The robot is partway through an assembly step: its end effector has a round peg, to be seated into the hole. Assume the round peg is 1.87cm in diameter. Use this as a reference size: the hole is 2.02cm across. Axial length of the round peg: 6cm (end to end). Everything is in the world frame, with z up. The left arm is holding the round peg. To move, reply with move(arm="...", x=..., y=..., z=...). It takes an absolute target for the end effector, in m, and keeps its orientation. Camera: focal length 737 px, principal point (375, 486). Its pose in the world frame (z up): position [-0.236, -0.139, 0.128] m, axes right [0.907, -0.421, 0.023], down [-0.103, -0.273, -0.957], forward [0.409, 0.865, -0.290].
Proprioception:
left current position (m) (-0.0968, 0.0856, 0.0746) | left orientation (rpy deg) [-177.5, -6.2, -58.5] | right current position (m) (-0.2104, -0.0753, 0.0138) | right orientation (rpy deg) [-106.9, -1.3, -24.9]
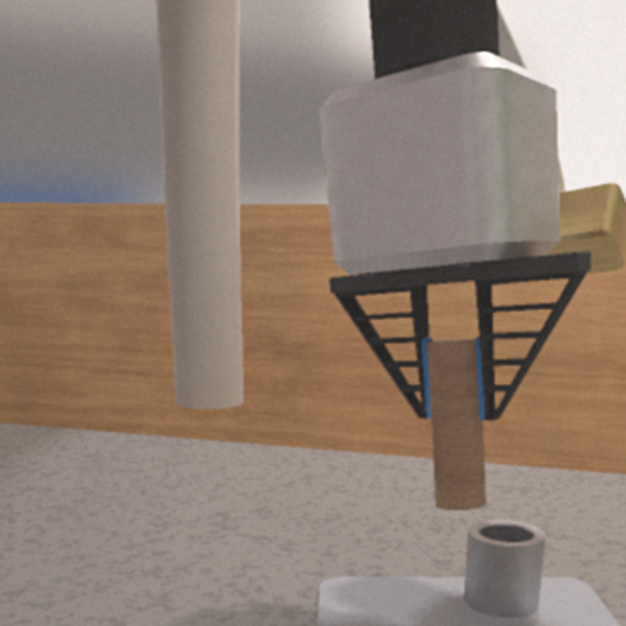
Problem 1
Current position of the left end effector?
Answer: (-0.0968, 0.0856, 0.0746)

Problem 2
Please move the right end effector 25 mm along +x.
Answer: move(arm="right", x=-0.1854, y=-0.0753, z=0.0138)
